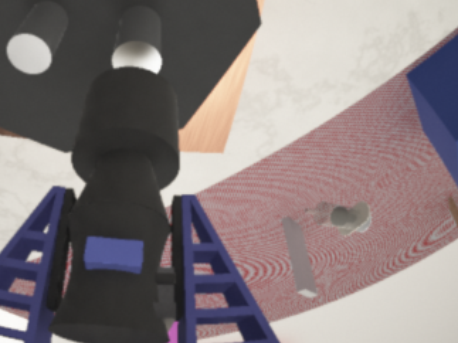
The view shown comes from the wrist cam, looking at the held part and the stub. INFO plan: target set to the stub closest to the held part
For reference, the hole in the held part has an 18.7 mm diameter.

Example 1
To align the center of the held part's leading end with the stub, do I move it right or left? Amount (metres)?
0.000 m
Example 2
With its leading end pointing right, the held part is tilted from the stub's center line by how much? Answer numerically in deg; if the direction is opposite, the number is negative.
0
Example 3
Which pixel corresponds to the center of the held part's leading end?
[131, 103]
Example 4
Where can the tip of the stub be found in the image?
[136, 61]
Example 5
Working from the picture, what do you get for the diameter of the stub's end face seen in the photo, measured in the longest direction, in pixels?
49
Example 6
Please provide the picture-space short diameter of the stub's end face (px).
40
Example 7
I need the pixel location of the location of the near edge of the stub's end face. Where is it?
[138, 41]
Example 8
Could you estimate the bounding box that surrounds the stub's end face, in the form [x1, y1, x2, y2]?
[112, 40, 160, 81]
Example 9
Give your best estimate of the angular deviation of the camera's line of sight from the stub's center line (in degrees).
34
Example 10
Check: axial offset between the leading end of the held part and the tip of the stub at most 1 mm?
no
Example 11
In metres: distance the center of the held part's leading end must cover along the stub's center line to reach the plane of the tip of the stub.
0.023 m
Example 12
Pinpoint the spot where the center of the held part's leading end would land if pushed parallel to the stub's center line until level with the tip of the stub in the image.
[135, 61]
